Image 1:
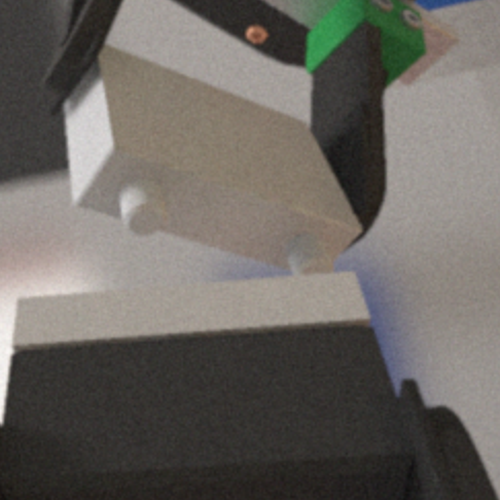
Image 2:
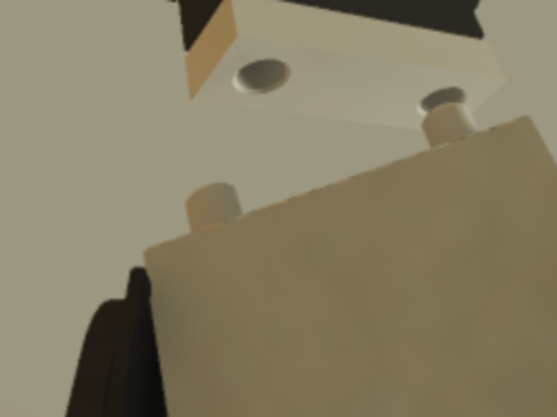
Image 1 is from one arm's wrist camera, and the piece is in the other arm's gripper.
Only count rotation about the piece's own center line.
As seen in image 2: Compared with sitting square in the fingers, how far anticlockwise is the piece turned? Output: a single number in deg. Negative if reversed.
-2
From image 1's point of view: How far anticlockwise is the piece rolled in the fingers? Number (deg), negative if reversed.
2
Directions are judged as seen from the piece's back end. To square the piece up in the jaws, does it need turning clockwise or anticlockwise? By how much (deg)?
anticlockwise, 2 degrees
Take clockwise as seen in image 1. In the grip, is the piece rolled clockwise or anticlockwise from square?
anticlockwise
